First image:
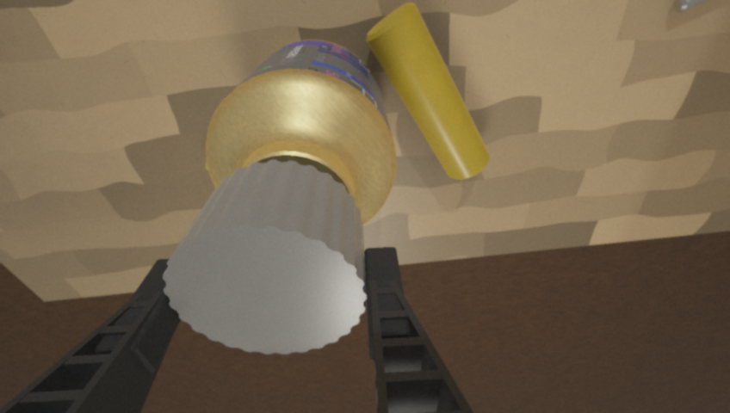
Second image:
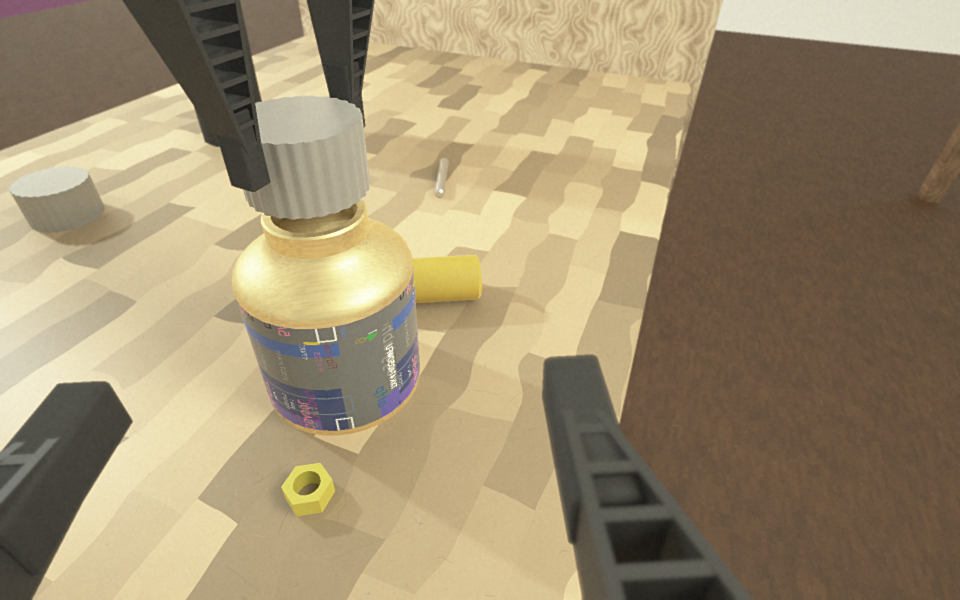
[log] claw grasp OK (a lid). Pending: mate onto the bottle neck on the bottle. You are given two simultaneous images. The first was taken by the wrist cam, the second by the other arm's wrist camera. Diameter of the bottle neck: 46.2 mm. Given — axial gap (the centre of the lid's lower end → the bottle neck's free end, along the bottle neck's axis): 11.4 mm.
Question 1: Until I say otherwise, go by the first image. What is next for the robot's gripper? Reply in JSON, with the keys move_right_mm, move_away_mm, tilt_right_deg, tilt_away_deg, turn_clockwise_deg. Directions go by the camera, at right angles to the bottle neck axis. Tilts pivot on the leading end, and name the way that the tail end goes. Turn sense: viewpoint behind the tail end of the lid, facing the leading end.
{"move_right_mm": 0.5, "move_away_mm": -0.2, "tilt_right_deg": 0, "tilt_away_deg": 0, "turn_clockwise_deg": 0}

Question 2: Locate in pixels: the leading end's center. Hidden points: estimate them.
(287, 227)

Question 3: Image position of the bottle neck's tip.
(294, 208)

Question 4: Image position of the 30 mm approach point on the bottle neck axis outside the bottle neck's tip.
(279, 266)

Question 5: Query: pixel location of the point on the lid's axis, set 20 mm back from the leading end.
(276, 270)

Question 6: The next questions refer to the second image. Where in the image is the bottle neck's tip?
(314, 210)

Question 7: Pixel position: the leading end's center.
(309, 188)

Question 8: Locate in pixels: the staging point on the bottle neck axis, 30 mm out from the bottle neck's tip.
(302, 147)

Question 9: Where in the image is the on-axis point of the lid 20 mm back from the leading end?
(300, 144)

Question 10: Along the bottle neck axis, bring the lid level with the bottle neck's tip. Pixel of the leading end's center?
(313, 211)

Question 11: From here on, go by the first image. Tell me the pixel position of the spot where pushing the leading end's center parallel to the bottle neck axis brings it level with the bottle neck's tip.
(292, 208)

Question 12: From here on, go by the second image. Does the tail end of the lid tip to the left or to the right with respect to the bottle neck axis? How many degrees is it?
left, 0.1 degrees
